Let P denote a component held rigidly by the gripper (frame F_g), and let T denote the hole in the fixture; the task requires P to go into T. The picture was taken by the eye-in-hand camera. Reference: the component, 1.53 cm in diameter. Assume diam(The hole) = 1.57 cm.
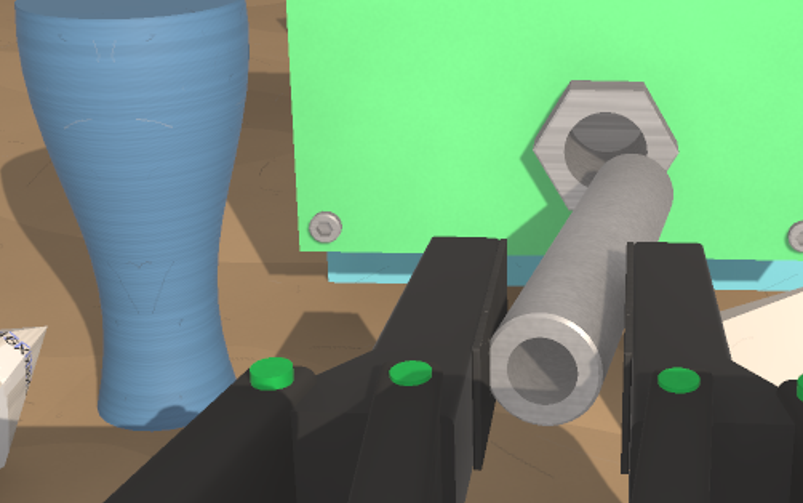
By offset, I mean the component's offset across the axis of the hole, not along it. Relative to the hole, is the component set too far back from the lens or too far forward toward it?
Too far back from the lens, 7 mm.
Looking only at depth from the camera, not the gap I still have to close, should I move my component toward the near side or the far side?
Toward the near side.
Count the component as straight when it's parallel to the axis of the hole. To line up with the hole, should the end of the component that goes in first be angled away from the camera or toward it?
toward
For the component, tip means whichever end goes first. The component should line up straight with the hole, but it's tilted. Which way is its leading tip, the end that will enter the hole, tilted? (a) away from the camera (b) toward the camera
a
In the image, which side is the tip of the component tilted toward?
Right
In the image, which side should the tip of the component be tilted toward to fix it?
Left
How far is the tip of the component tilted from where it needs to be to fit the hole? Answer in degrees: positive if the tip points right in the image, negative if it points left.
+8.7°
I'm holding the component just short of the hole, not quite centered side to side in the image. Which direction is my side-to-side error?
Rightward.
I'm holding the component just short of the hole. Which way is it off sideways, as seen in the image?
Right.
